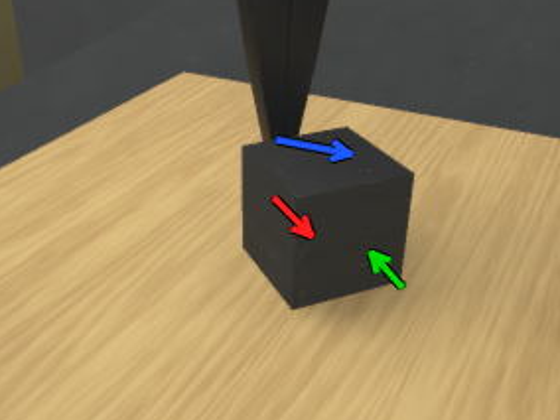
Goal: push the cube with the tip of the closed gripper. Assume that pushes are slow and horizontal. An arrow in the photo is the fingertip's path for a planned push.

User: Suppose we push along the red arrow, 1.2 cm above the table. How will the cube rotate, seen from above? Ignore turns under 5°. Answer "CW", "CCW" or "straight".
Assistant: straight
